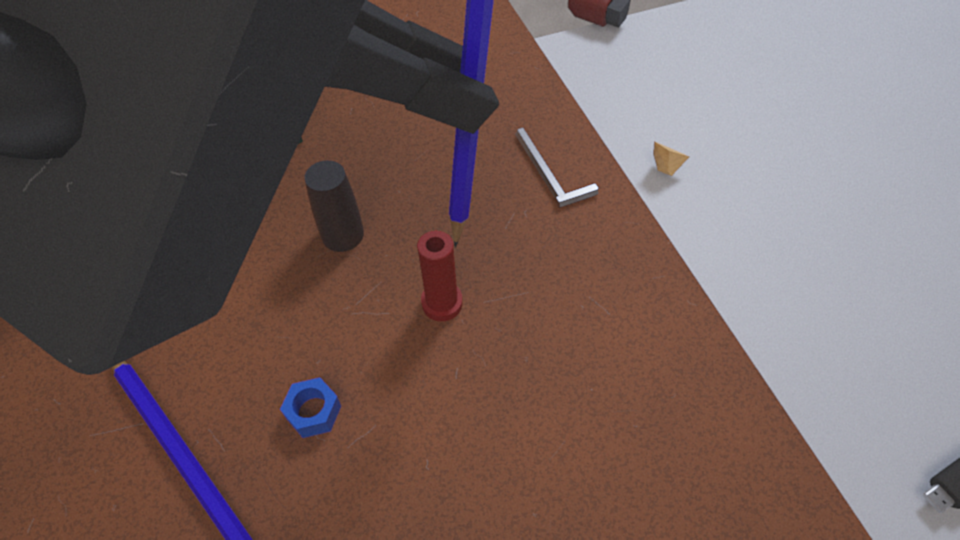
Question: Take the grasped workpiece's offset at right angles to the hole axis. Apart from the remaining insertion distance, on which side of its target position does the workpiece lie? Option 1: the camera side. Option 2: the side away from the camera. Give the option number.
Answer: 1
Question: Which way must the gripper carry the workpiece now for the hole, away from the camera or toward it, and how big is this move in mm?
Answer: Away from the camera, 11 mm.
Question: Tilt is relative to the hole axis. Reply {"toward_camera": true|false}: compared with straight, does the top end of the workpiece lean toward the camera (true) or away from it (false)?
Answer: {"toward_camera": false}
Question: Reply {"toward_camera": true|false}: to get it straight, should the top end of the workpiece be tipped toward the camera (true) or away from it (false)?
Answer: {"toward_camera": true}
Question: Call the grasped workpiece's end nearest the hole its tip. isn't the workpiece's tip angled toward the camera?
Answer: yes
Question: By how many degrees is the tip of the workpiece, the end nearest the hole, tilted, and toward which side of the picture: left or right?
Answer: 7° to the left
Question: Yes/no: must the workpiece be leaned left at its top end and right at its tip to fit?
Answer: yes
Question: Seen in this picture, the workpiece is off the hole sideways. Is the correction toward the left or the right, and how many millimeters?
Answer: Toward the left, 8 mm
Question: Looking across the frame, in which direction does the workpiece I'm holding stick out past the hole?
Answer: To the right.
